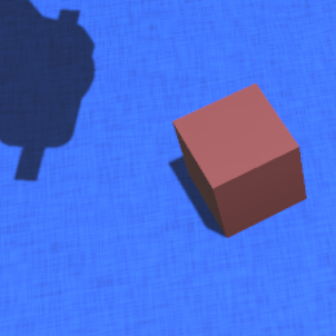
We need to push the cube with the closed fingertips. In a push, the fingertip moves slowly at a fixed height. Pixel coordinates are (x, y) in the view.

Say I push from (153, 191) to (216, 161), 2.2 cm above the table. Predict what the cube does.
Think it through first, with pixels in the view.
In the view, it goes mostly right.
The center of mass is at (241, 161).
The push's line passes above the center of mass.
Pushing right, above the center of mass, turns it clockwise.
Answer: It slides, and turns clockwise by about 30° (seen from above).
